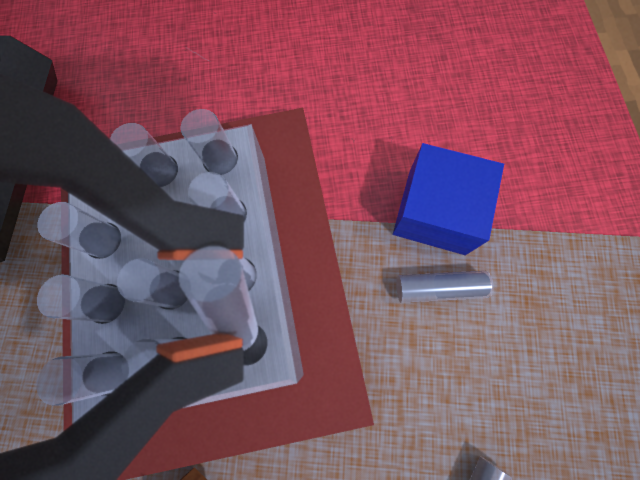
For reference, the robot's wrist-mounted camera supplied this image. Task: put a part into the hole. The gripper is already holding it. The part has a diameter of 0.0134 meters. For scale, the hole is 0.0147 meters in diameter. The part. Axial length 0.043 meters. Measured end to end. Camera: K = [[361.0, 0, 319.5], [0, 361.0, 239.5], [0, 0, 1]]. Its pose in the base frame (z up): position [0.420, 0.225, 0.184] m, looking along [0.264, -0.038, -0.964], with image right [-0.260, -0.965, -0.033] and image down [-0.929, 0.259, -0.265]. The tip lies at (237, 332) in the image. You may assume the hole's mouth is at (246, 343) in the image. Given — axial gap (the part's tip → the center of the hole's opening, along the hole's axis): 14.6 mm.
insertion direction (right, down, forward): [0.03, 0.26, 0.96]
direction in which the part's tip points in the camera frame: [-0.06, 0.52, 0.85]
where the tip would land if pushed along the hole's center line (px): (247, 333)

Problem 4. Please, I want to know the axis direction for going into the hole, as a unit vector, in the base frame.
[0.00, 0.00, -1.00]

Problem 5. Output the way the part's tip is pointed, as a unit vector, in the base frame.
[-0.24, 0.16, -0.96]

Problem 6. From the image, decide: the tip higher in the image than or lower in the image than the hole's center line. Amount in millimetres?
3.7 mm higher

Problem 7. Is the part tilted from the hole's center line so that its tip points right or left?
left

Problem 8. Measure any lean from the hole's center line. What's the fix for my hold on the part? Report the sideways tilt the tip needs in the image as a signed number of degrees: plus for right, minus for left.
5°

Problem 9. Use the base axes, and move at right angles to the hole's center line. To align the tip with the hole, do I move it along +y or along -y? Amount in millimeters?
0.9 mm +y

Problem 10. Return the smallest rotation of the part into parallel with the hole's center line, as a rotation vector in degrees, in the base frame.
[-9, -14, 0]

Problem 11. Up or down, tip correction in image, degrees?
Up 16°

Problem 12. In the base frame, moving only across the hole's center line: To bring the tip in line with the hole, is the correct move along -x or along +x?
-x
